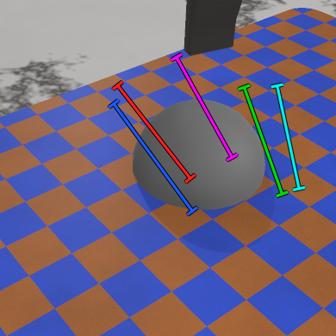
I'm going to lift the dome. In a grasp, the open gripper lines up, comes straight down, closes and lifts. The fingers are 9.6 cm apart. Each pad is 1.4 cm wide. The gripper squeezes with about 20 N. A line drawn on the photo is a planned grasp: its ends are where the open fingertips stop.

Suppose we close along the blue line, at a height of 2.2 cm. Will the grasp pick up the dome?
No.
